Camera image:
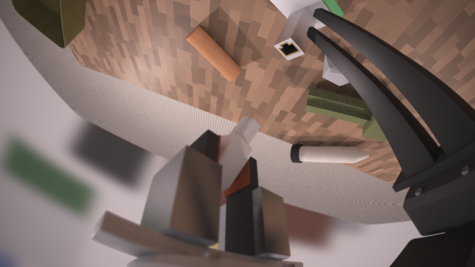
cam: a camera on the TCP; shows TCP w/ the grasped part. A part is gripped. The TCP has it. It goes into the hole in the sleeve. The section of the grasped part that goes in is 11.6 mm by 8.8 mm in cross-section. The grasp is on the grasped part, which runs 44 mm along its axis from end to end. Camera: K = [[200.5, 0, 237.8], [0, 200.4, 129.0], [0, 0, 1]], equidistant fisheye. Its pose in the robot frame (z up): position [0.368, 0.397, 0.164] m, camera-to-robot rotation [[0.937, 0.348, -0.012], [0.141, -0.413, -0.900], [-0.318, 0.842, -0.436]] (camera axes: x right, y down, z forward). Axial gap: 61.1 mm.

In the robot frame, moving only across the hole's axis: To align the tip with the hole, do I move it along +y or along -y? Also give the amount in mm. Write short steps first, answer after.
Move right ≈ 2.8 mm, along [1.00, 0.01, 0.09]
Move to the far side ≈ -2.4 mm, along [0.02, -0.99, -0.14]
y: 2.8 × 0.01 + -2.4 × -0.99 = 2.4 mm
Answer: 2.4 mm +y
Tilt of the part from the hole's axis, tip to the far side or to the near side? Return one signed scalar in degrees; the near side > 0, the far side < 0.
-12
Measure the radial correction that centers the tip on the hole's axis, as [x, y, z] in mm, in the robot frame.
[2.8, 2.4, 0.6]
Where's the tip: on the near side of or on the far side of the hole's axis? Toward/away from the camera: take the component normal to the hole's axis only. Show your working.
Tip at (251, 123), hole at (289, 49)
Gap along the axis ≈ 61.1 mm
Pushed straight in, it lands at (284, 50)
Its miss has a component of 2.3 px to the far side
Scale that way ≈ 0.96 px/mm
Offset = 2.3 / 0.96 = 2.4 mm
Answer: Far side
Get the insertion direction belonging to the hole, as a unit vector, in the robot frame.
[0.09, 0.14, -0.99]
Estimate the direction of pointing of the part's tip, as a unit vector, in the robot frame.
[0.25, -0.06, -0.97]
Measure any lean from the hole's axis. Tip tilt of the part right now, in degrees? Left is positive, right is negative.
-9°
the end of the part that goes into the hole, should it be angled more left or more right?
left
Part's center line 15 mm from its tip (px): (236, 143)
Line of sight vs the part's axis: 58°
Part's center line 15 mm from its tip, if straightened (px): (240, 147)
